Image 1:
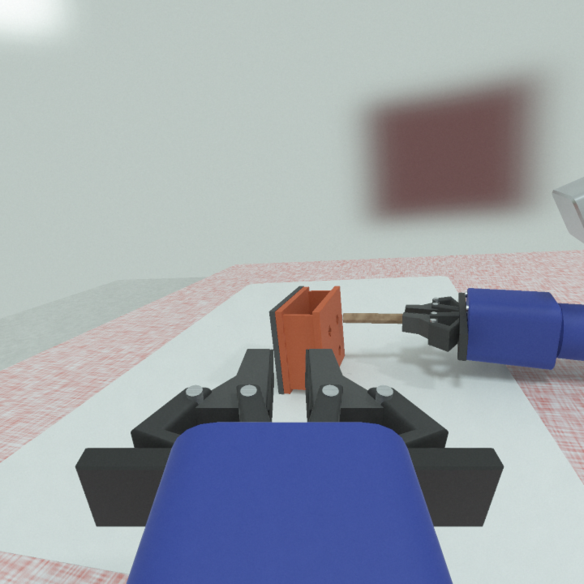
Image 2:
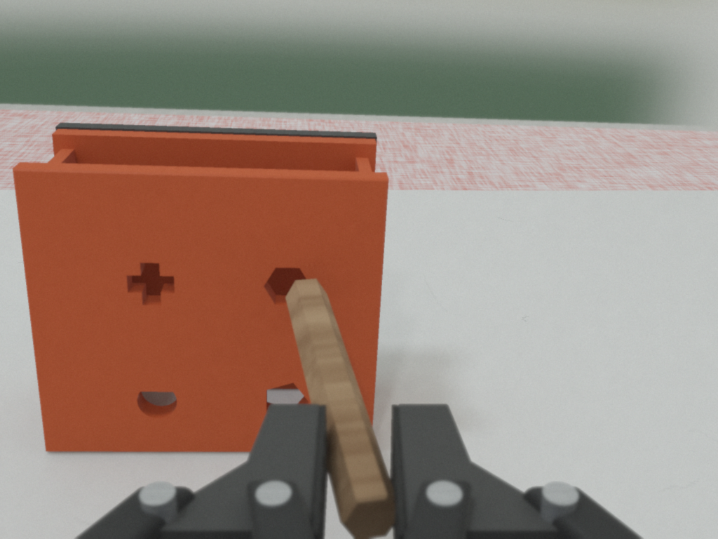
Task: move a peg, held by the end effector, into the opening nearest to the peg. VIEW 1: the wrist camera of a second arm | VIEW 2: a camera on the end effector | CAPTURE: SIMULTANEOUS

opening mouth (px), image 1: (337, 319)
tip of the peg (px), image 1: (343, 317)
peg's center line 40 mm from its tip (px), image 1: (389, 318)
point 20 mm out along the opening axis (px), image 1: (359, 319)
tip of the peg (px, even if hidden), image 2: (306, 294)
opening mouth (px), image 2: (287, 286)
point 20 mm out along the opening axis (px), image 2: (286, 327)
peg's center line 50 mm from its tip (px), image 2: (346, 433)
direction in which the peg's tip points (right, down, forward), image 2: [-0.19, -0.43, 0.88]
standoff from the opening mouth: 4.4 mm
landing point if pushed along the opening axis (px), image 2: (305, 286)
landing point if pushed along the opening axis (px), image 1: (338, 317)

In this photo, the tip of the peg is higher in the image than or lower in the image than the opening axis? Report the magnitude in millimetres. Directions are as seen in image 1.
higher, 1.4 mm

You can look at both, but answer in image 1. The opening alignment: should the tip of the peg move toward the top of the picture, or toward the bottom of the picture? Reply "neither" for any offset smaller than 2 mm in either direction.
neither

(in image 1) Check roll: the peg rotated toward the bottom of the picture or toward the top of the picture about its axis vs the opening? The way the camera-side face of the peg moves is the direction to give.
down

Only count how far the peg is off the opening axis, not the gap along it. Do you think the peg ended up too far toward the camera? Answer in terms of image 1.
No

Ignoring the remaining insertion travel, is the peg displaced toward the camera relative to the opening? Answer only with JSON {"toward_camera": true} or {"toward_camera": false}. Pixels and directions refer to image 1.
{"toward_camera": false}

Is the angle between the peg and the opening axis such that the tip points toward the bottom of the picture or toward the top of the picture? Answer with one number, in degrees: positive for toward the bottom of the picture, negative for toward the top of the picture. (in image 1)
0

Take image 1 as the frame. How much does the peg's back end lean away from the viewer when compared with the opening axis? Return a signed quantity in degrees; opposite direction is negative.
8
